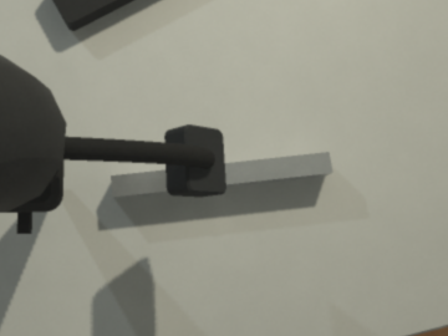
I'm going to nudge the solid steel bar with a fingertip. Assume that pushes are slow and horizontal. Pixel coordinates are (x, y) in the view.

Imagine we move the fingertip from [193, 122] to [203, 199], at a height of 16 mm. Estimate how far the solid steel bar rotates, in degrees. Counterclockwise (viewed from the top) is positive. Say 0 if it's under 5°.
21

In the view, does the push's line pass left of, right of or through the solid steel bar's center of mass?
Left of it

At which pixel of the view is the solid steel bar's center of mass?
[220, 176]

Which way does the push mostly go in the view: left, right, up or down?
down
